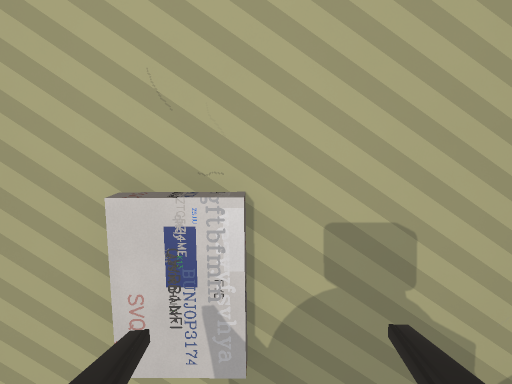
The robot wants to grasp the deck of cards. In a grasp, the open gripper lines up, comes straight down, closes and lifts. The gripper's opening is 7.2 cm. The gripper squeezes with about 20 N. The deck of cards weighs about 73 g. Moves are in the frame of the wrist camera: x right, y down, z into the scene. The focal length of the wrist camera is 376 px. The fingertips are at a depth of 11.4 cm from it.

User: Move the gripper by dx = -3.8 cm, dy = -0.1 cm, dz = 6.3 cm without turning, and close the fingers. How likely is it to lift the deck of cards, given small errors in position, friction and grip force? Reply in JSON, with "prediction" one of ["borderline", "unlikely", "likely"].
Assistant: {"prediction": "likely"}
